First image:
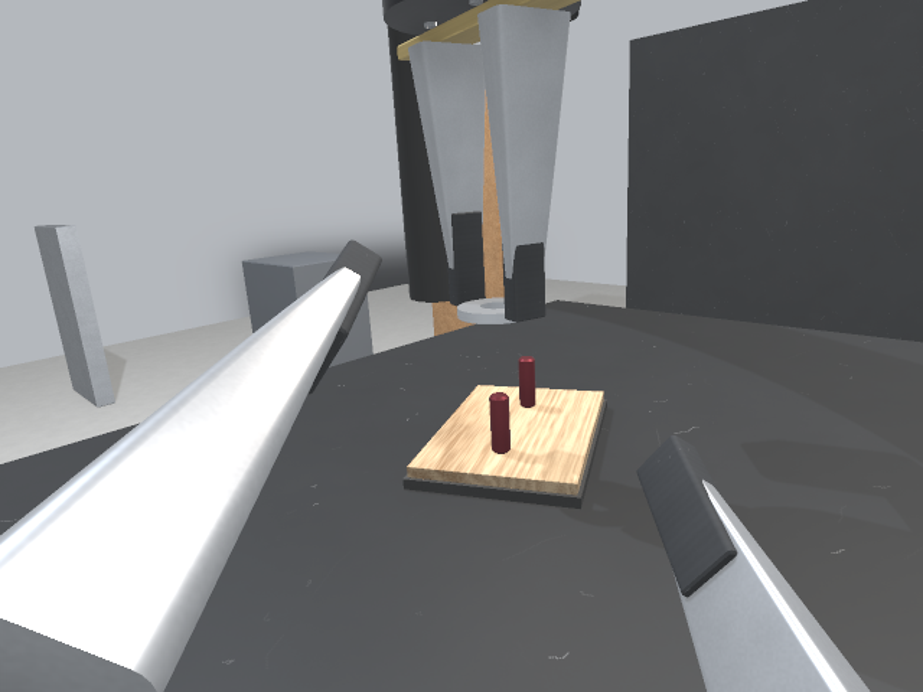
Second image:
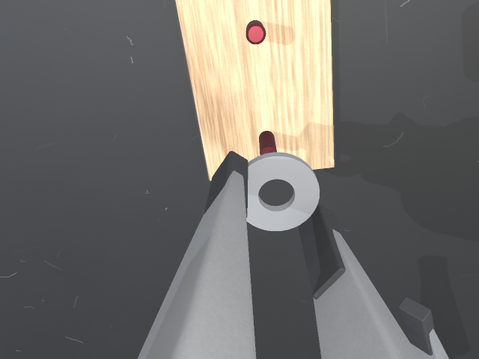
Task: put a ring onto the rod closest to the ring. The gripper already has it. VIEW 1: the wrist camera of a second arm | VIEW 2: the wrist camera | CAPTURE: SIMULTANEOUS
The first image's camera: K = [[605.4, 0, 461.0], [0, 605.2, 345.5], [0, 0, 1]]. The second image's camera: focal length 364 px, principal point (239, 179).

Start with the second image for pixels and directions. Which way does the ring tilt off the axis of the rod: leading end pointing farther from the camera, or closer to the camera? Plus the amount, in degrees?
0°
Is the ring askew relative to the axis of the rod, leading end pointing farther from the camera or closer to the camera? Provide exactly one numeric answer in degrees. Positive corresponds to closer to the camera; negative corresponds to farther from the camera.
0
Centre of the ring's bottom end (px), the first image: (497, 315)
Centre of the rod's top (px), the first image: (498, 394)
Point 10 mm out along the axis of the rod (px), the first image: (497, 373)
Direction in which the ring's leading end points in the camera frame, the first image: [0.06, 0.96, 0.26]
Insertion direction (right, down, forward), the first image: [0.06, 0.96, 0.26]
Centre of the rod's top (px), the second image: (268, 156)
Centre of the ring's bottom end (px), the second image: (275, 190)
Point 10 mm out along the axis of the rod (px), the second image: (269, 163)
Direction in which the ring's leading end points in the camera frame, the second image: [0.03, -0.44, 0.90]
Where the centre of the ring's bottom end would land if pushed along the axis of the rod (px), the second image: (271, 156)
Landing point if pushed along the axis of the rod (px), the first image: (501, 395)
